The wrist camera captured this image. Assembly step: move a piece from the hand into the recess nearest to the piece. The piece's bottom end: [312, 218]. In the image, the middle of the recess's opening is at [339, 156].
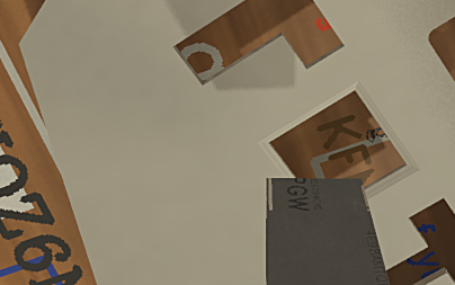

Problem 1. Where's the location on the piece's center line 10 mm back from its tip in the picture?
[318, 264]
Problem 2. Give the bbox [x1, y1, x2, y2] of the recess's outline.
[268, 92, 408, 216]
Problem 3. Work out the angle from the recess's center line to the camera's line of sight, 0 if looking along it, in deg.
35
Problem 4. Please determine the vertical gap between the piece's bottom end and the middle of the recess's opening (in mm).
23.6
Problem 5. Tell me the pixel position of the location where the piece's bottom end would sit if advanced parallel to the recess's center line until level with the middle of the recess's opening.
[298, 139]
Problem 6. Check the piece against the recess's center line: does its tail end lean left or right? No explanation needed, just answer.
Left
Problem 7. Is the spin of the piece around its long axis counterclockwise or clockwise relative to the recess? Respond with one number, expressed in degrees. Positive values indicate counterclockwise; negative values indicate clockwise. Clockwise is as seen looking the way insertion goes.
-34
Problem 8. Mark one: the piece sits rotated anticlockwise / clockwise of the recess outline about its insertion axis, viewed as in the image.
clockwise
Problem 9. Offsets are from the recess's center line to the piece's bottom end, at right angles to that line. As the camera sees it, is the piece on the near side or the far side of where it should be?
the near side
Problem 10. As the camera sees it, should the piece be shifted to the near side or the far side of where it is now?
the far side
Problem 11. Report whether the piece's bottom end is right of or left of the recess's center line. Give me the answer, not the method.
Left
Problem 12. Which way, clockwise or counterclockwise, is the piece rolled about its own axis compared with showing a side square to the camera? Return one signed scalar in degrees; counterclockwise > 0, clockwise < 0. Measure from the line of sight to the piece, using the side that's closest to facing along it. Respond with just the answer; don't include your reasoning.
-8
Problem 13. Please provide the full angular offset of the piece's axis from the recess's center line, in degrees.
2
